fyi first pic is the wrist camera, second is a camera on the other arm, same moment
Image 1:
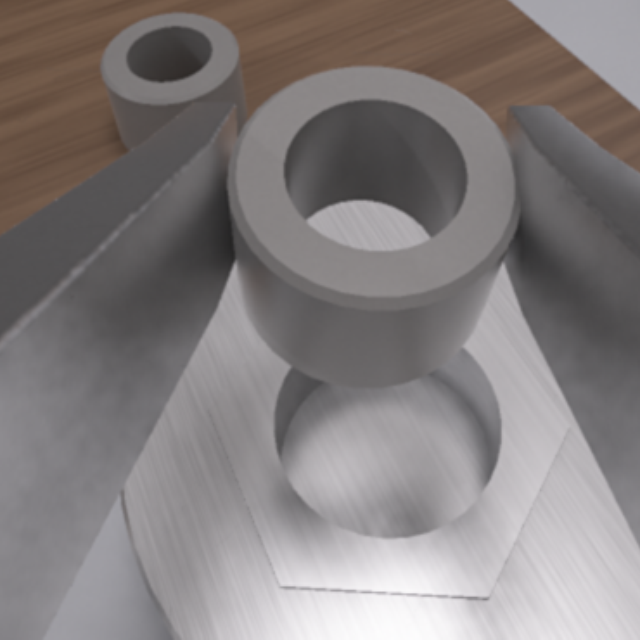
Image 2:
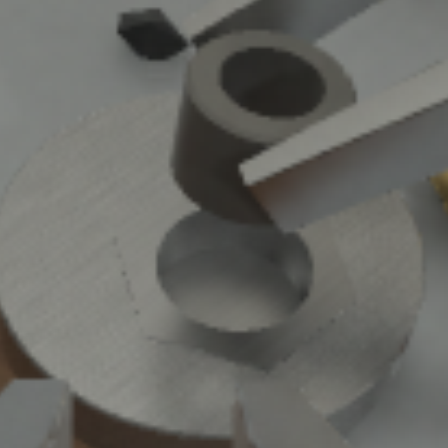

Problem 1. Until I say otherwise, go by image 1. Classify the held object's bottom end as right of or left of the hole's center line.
Left
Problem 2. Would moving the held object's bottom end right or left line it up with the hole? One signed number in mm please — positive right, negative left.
4.7
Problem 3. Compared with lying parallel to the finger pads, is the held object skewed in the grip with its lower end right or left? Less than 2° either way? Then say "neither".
Left
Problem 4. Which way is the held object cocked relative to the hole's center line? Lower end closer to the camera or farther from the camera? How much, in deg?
Farther, 5.6°
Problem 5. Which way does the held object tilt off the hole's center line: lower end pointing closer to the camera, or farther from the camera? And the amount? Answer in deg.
Farther, 5.6°
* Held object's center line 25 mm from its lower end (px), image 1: [375, 173]
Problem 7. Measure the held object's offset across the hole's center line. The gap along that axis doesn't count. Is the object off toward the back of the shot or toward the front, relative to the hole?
Toward the back
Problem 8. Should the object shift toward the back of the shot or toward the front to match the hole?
Toward the front
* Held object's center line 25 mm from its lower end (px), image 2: [271, 84]
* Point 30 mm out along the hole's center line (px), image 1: [391, 337]
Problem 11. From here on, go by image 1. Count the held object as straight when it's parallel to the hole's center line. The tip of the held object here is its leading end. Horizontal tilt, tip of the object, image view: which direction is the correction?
Right
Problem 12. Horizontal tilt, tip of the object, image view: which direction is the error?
Left
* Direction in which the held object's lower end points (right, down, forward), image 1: [-0.05, 0.62, 0.78]
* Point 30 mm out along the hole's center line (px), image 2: [247, 194]
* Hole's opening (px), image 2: [234, 266]
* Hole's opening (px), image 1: [387, 417]
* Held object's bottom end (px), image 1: [363, 266]
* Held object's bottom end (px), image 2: [249, 167]
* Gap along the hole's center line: 46.0 mm
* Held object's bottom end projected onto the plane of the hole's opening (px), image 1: [362, 402]
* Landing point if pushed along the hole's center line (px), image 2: [229, 281]
